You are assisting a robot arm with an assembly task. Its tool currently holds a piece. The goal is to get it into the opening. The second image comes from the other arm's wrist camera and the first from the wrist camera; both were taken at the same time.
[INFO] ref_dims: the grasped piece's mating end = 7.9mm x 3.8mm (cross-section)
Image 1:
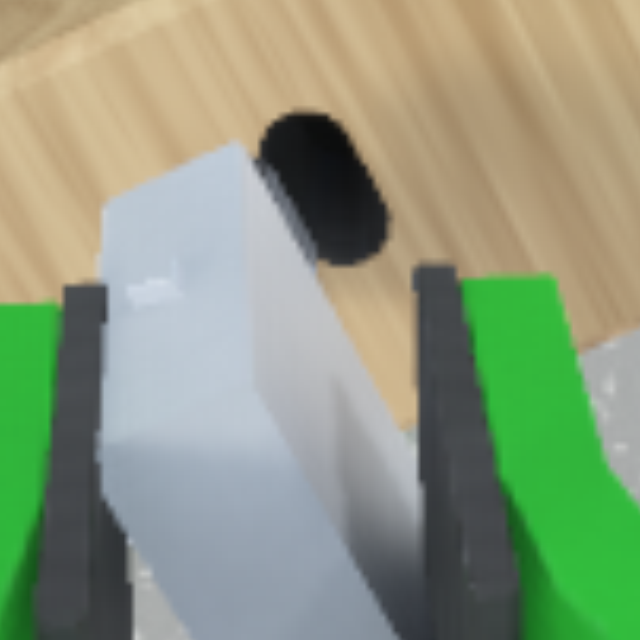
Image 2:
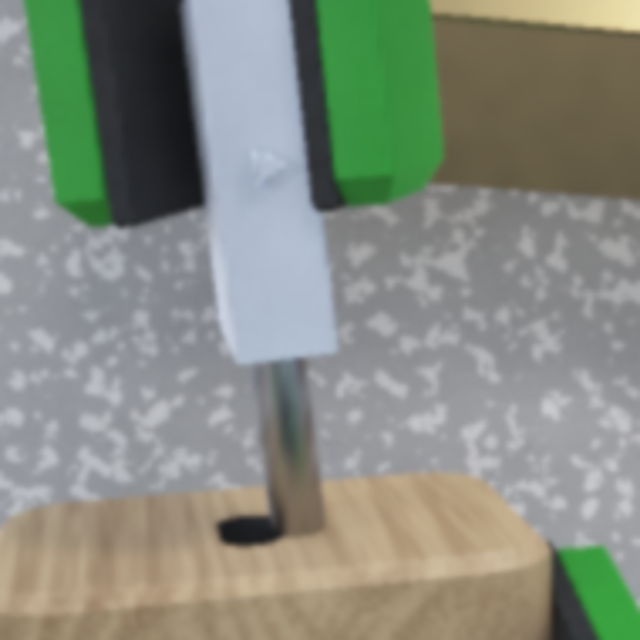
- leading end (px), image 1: (258, 221)
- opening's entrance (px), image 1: (325, 189)
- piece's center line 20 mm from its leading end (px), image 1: (269, 407)
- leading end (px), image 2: (297, 522)
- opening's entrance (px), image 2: (249, 530)
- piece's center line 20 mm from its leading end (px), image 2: (264, 251)
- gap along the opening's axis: 0.03 cm
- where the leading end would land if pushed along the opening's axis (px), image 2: (297, 526)
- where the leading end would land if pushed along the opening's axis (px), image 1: (259, 219)
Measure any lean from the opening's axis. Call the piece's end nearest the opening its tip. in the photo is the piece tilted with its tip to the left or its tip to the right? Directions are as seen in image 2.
right
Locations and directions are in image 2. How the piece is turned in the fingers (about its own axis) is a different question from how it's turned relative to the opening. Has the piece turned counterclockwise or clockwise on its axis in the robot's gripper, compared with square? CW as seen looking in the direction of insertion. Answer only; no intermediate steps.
counterclockwise
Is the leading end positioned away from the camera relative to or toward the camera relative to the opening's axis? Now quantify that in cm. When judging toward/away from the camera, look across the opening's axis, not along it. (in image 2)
away, 0.03 cm
